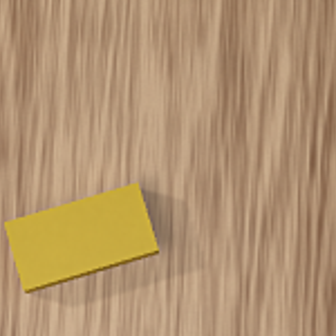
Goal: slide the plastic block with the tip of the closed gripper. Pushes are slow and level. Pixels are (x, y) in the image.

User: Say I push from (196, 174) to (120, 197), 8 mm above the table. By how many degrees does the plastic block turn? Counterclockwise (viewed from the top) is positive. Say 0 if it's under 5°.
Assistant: 11
